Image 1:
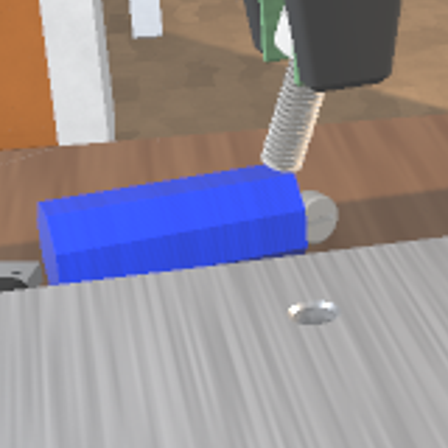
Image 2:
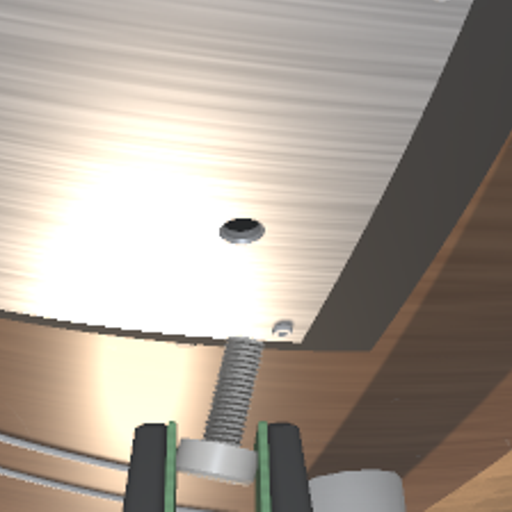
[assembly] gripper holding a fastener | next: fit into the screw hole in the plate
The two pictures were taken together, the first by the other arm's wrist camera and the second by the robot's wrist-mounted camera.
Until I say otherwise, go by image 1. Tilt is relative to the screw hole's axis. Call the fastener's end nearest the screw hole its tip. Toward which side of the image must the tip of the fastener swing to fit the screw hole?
Right

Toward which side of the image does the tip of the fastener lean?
Left

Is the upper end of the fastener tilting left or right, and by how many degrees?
Right, 19 degrees

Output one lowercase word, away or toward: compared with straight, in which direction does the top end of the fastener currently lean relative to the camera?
toward

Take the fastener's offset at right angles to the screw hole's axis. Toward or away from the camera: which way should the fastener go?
Away from the camera

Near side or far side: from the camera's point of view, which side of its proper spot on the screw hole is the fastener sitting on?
Near side

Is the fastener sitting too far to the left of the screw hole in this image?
Yes

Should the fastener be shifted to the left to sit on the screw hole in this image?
No
